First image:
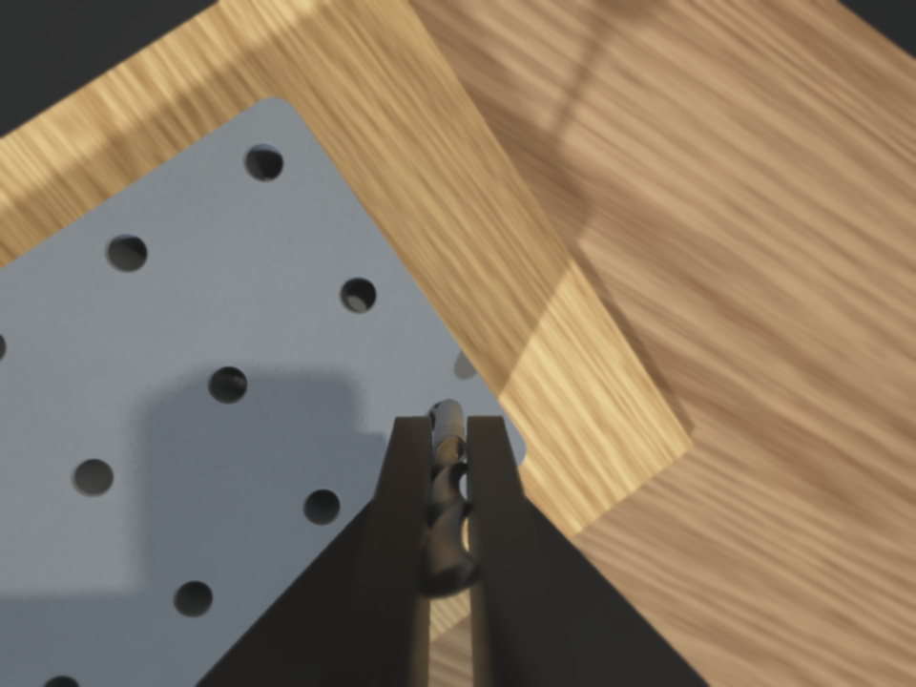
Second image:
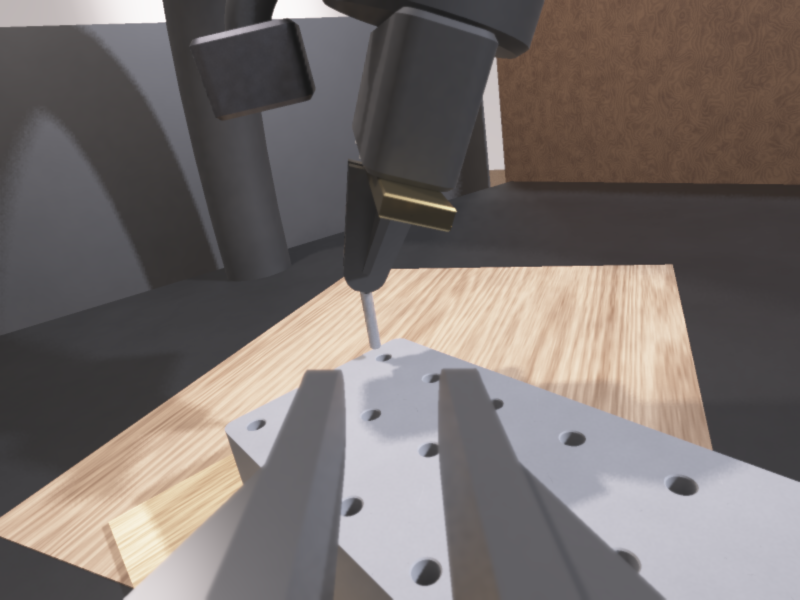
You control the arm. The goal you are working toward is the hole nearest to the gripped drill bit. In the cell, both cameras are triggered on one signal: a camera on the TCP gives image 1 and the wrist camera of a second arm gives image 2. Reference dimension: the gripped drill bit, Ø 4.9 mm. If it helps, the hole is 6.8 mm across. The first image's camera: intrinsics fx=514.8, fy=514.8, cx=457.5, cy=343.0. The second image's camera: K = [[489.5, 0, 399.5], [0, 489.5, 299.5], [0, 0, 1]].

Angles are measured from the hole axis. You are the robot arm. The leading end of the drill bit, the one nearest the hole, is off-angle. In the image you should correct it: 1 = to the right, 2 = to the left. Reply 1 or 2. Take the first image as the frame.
2
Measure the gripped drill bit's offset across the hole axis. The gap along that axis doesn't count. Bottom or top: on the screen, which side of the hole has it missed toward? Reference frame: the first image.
top
